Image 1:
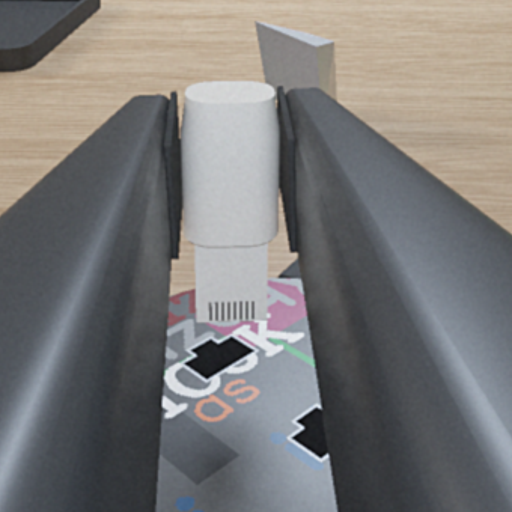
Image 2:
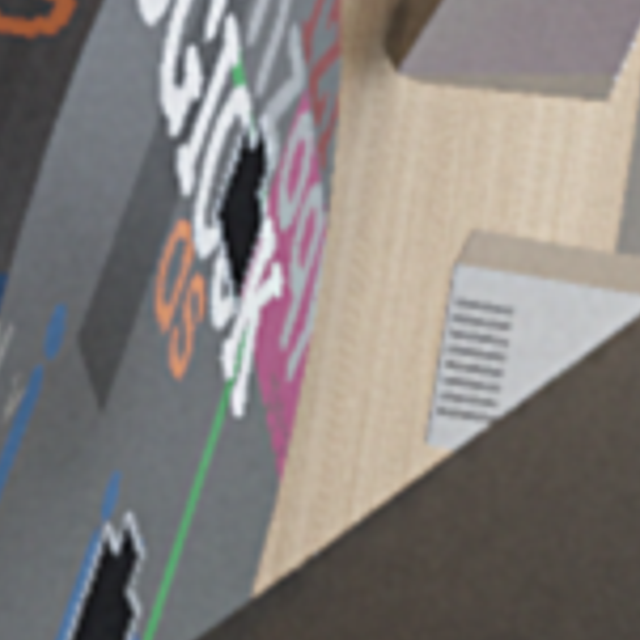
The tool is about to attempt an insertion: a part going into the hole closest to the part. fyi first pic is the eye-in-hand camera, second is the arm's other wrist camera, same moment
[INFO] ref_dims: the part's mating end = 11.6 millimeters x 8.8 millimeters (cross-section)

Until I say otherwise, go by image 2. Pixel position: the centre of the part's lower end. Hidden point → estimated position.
[447, 334]
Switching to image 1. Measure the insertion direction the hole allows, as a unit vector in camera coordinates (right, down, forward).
[0.01, 0.94, 0.35]
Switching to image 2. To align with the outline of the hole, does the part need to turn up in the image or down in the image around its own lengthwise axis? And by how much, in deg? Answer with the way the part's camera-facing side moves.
Down, 40°
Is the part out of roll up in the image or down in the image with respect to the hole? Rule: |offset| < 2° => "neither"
Up
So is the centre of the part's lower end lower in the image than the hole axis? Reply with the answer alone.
Yes
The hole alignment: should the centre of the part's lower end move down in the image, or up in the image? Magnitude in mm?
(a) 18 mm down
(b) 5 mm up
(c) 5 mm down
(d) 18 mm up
b
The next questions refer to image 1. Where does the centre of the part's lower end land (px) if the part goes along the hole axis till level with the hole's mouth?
[234, 385]
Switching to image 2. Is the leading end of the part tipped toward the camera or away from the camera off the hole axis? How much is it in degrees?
Toward, 2°
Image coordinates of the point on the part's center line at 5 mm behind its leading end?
[529, 348]
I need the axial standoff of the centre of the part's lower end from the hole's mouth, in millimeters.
15 mm
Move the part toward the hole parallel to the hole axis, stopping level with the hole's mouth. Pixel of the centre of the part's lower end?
[198, 297]
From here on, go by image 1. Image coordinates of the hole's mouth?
[219, 357]
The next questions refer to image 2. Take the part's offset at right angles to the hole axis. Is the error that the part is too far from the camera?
No
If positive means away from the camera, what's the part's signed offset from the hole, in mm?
-7 mm
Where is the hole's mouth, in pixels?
[241, 216]
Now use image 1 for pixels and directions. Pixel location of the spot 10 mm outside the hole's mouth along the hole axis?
[217, 310]
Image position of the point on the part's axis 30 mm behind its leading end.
[230, 146]
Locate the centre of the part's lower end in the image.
[231, 311]
